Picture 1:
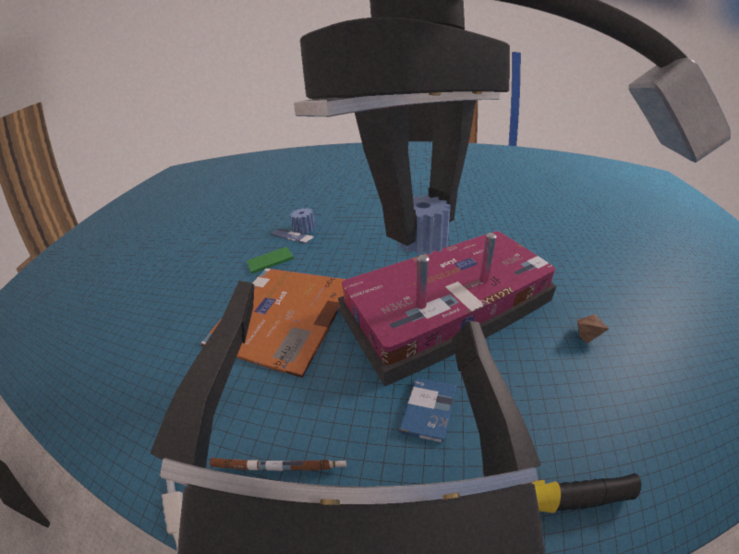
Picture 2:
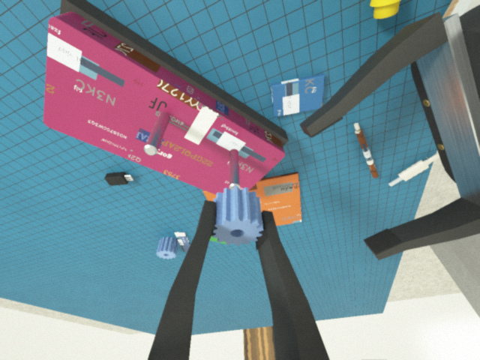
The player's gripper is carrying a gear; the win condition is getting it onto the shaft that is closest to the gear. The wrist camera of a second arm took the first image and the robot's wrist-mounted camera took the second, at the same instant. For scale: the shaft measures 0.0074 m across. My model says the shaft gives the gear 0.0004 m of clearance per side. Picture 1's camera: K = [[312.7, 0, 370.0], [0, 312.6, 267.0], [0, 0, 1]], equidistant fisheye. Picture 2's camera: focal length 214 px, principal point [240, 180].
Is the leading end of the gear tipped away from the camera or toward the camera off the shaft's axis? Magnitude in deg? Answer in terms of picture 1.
0.0°
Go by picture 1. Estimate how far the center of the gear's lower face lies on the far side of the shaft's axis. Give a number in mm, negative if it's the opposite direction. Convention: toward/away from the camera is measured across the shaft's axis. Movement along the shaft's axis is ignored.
-1
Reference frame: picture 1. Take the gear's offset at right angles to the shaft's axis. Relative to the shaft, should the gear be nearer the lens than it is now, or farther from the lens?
Farther
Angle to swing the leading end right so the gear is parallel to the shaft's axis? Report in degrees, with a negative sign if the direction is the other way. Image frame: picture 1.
0.0
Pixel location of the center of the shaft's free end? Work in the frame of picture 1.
[422, 257]
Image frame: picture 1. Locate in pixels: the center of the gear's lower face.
[422, 241]
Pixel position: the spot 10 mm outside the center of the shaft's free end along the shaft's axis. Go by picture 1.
[423, 242]
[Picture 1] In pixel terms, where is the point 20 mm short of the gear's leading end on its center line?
[423, 209]
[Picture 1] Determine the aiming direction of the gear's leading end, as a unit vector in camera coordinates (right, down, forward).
[0.07, 0.82, 0.57]
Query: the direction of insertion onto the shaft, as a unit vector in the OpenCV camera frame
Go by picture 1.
[0.07, 0.82, 0.57]
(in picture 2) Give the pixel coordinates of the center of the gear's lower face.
[236, 201]
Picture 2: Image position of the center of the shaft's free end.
[234, 188]
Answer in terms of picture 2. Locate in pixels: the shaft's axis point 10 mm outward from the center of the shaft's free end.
[234, 199]
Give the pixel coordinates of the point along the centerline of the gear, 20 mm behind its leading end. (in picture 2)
[237, 229]
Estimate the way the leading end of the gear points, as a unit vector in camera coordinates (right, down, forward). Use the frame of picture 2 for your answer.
[-0.03, -0.72, 0.70]
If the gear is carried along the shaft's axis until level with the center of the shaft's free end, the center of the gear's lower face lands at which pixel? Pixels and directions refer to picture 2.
[236, 188]
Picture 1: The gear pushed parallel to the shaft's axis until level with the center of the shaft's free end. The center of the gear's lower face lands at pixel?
[422, 258]
